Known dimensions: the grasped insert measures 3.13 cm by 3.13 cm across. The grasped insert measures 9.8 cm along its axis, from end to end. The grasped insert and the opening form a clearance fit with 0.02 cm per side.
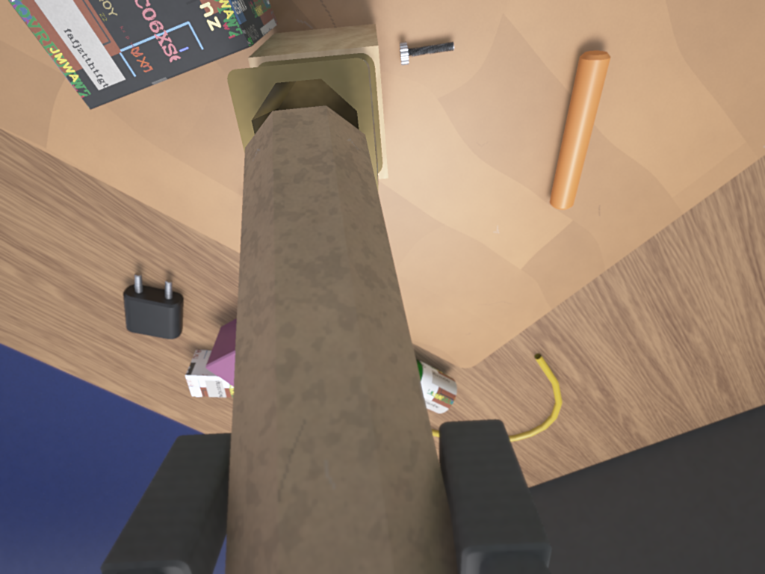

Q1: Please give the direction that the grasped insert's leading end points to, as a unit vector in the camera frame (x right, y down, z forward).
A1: [-0.16, -0.82, 0.56]
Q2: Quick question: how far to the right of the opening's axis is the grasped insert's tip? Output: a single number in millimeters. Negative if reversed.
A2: +2.6
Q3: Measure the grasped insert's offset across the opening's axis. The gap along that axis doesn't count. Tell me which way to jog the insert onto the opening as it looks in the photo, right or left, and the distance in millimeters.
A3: Left, 2.6 millimeters
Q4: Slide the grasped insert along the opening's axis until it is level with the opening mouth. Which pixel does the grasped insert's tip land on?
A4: [317, 150]
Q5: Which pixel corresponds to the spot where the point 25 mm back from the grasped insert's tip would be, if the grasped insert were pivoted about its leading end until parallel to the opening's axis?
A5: [293, 185]
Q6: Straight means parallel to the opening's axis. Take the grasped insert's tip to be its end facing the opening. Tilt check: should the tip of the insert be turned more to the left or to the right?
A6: right
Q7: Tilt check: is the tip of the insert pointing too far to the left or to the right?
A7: left
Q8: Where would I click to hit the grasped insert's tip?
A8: [309, 161]
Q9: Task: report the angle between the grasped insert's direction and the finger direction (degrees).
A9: 31°
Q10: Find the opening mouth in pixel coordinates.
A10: [307, 139]
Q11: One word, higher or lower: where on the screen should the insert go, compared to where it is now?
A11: higher
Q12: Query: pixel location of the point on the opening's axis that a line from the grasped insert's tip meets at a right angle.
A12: [299, 148]
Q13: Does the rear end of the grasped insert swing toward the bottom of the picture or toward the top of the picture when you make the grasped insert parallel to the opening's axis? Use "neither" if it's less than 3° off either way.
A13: up
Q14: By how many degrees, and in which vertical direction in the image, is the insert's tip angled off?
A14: 26° up
